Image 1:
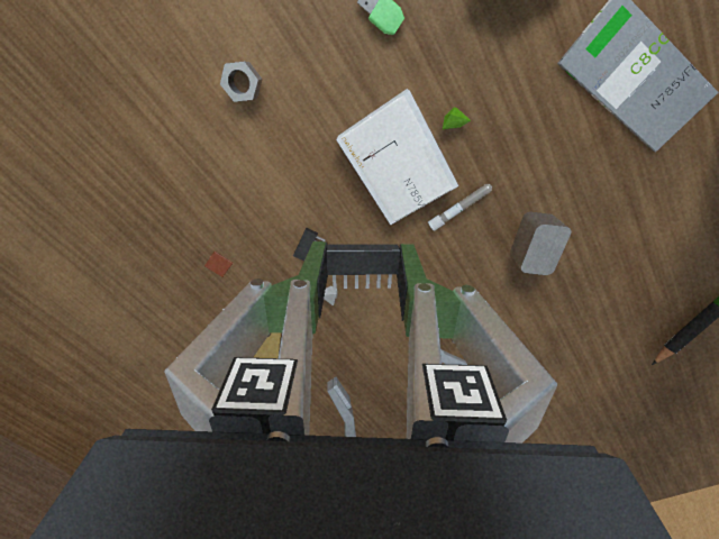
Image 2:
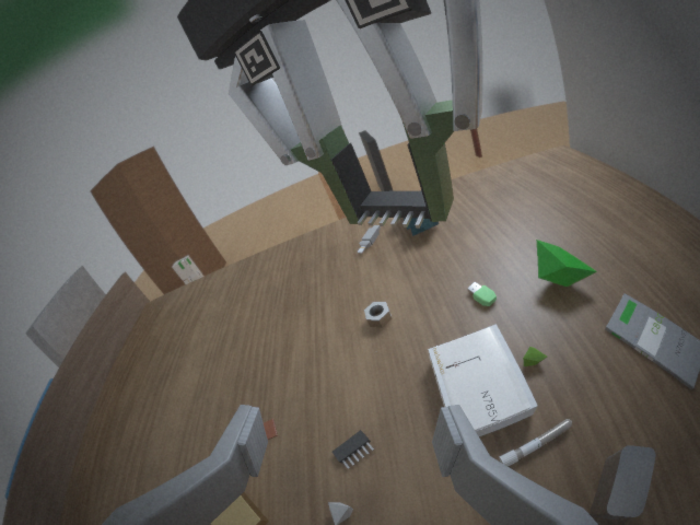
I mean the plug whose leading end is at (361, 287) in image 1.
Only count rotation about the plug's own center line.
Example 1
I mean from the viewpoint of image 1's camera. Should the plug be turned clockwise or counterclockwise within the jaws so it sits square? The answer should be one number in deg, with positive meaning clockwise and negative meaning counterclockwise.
4.0
